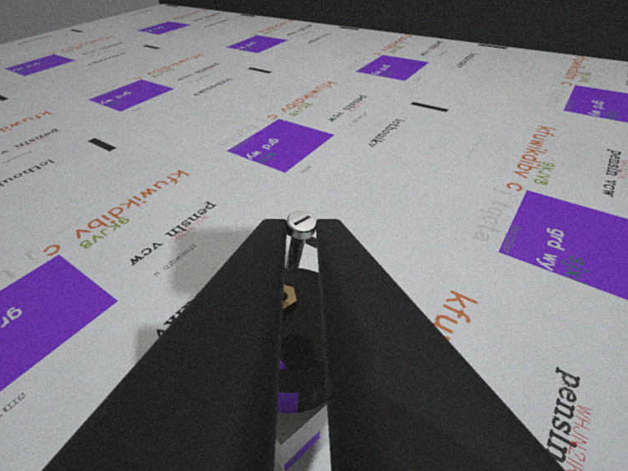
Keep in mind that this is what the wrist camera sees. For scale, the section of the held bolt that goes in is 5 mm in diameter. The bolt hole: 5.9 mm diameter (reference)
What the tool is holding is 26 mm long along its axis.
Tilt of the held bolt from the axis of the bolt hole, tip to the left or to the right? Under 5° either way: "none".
left

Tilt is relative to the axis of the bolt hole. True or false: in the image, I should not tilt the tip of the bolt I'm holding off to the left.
True

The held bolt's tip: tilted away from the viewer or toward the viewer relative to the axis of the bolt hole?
away

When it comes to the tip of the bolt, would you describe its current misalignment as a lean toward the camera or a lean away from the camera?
Away

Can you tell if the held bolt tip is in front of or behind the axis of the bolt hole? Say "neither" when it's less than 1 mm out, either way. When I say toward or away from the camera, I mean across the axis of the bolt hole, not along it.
neither

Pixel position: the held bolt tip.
(292, 267)

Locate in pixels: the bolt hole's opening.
(279, 295)

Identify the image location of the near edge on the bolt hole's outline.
(279, 301)

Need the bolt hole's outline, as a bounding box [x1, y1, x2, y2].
[272, 290, 287, 301]

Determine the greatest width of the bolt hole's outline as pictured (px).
15 px

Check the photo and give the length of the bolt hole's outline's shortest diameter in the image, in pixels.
11 px

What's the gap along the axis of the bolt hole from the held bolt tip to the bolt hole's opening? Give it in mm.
14.8 mm

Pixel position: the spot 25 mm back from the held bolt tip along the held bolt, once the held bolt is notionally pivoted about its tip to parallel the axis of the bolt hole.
(293, 210)

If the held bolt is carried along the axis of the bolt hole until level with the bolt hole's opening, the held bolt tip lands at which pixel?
(291, 294)

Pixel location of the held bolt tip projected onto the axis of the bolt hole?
(279, 268)

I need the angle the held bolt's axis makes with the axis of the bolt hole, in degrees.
13°

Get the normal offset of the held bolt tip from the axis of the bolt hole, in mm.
4.5 mm
